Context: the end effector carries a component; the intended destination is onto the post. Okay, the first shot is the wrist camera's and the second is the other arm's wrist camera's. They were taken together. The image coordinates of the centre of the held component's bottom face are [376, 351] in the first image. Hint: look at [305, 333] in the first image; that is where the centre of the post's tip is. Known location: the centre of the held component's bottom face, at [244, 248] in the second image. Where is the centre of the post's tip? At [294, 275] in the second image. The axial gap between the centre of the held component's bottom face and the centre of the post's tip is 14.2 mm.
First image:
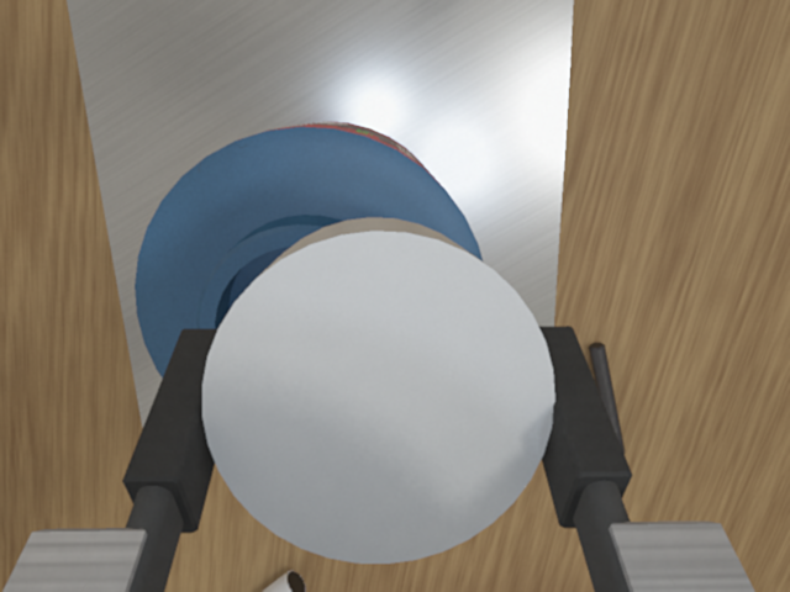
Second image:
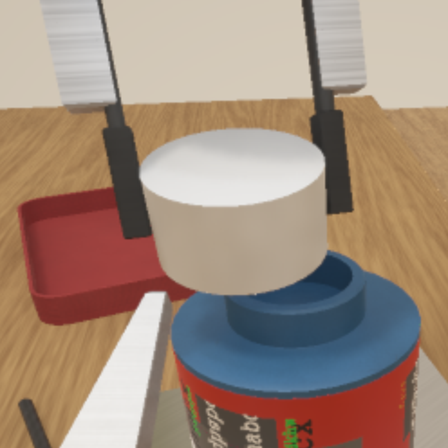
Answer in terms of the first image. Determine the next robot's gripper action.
Swing the component's back end 6 deg away from the camera, pivoting on its leading end. Move the component 16.6 mm left and 4.3 mm away from the camera. Then guide it straight on.
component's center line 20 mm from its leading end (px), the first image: [378, 383]
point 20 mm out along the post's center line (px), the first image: [293, 368]
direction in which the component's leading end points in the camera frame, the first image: [-0.04, -0.19, 0.98]
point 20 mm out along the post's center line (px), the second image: [290, 225]
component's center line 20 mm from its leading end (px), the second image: [237, 195]
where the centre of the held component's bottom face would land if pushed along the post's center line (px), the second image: [248, 284]
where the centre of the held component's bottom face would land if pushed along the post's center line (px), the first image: [376, 327]

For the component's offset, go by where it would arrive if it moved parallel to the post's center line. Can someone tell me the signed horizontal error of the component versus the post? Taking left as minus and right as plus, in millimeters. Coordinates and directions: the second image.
-16.7 mm

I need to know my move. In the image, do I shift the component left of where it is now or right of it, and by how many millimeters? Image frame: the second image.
Right of it, 16.7 mm
